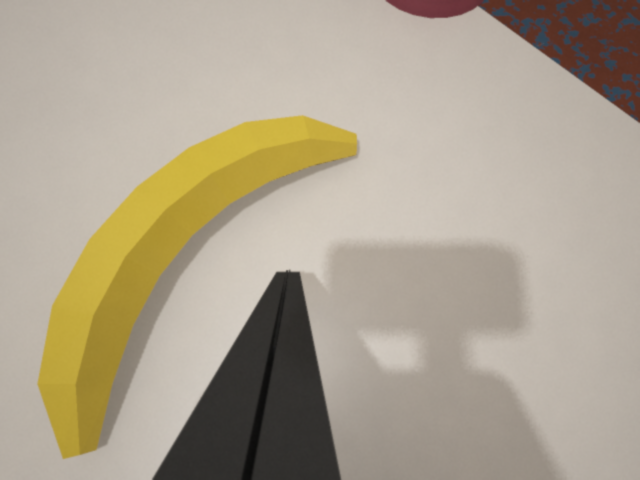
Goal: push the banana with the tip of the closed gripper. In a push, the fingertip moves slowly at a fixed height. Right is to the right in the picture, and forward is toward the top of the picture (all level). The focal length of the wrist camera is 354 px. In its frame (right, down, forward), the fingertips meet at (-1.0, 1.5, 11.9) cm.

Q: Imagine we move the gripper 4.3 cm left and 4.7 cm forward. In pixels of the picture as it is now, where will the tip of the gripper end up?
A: (179, 163)

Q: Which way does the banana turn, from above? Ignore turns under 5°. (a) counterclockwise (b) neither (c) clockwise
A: a
